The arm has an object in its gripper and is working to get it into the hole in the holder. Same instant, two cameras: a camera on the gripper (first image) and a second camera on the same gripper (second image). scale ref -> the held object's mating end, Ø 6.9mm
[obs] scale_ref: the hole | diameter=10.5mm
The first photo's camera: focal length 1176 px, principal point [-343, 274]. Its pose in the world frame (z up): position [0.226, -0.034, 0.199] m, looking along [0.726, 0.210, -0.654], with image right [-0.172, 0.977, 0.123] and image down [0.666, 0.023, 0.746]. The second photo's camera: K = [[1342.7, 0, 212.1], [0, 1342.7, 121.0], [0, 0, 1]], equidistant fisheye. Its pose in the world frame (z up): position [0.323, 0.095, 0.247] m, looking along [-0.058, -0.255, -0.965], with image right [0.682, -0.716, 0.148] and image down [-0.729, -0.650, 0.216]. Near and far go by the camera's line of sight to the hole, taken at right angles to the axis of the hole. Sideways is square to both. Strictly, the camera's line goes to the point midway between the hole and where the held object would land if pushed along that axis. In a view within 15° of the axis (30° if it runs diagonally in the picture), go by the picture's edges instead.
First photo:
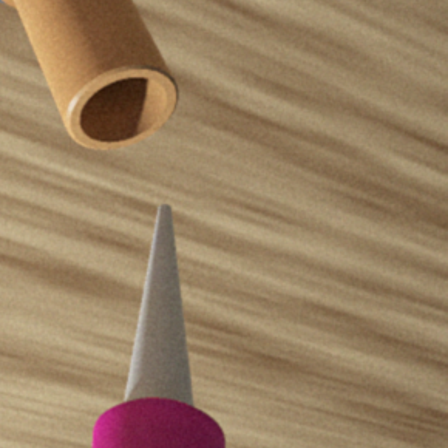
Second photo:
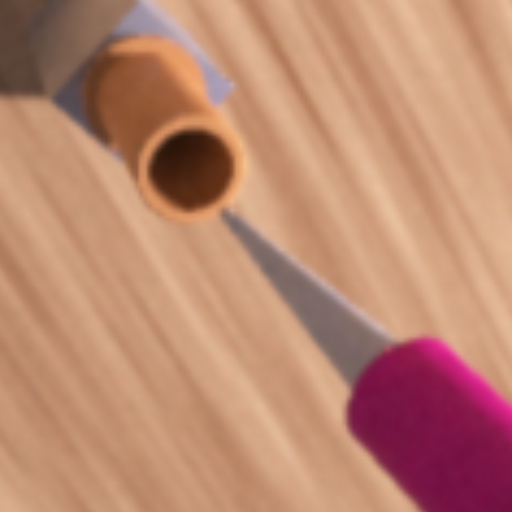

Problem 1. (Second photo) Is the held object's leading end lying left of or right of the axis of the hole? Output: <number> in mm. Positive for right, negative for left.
0
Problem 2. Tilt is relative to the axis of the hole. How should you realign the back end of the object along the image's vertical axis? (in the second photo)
Tilt it up
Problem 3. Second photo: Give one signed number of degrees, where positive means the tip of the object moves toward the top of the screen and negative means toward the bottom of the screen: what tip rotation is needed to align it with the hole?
-11
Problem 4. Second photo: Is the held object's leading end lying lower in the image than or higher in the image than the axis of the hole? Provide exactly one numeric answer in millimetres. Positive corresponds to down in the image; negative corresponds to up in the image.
-1
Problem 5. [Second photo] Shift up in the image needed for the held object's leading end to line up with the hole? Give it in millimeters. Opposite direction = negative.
-1
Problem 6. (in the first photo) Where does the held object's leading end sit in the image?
[164, 208]
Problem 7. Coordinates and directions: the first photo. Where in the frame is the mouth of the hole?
[122, 110]
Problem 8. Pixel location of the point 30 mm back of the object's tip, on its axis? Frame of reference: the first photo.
[158, 411]
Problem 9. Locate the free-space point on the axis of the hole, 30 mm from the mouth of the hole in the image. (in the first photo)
[208, 293]
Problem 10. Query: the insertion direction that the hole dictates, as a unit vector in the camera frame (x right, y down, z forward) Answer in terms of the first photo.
[-0.04, -0.74, 0.67]
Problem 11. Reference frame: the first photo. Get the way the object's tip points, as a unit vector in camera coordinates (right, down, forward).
[0.30, -0.70, 0.65]
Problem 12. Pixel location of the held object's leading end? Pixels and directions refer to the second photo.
[224, 212]
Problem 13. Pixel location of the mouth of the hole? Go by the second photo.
[191, 170]
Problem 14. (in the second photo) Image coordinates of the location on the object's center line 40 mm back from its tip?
[444, 436]
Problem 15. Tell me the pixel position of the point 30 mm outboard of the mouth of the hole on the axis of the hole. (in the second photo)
[251, 264]
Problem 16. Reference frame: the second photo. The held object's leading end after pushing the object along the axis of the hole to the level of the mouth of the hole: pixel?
[194, 165]
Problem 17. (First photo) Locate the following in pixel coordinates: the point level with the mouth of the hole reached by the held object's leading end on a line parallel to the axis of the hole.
[121, 114]
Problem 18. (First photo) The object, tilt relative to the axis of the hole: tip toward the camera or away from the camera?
away
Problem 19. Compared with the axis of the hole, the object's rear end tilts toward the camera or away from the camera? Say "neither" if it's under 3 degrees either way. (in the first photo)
toward
